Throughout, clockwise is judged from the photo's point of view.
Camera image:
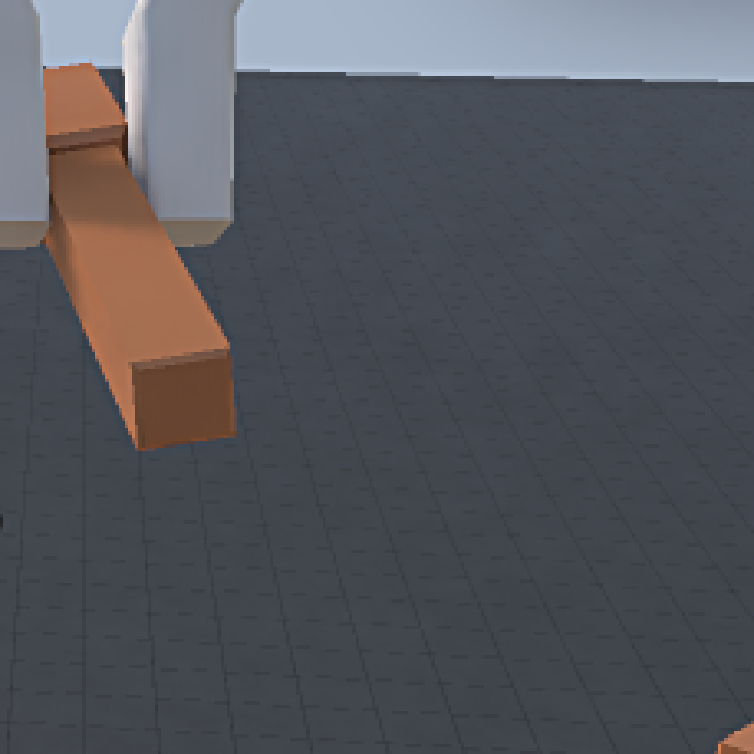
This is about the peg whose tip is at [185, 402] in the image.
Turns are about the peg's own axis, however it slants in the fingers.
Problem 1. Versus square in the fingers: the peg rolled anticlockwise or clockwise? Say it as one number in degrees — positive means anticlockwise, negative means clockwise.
+9

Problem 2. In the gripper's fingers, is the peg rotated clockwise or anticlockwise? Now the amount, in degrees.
Anticlockwise, 9°
